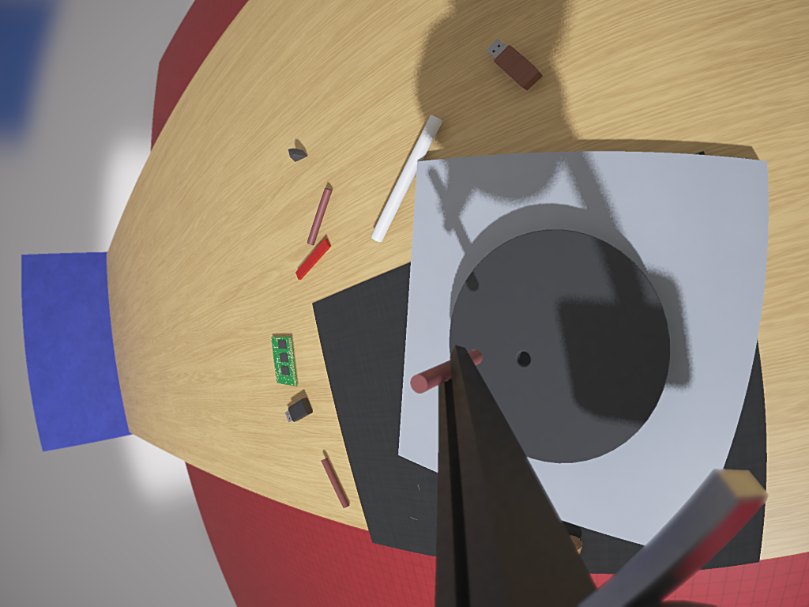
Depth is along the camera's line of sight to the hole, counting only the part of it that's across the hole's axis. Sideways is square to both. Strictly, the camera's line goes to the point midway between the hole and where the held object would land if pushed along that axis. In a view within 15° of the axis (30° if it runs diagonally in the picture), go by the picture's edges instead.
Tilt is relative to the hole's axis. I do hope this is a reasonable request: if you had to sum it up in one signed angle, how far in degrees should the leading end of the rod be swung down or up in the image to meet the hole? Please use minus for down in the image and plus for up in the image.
-3°
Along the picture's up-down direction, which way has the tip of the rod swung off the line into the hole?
Upward
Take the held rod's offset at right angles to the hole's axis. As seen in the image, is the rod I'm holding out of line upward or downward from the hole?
upward
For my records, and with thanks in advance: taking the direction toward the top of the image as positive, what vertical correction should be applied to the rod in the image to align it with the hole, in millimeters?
-10.7 mm
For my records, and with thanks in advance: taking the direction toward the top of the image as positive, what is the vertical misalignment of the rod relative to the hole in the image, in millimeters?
+10.7 mm
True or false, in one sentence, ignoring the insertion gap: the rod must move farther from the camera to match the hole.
False, it must not move farther from the camera.
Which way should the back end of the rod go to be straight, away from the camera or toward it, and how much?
Away from the camera, 6 degrees.
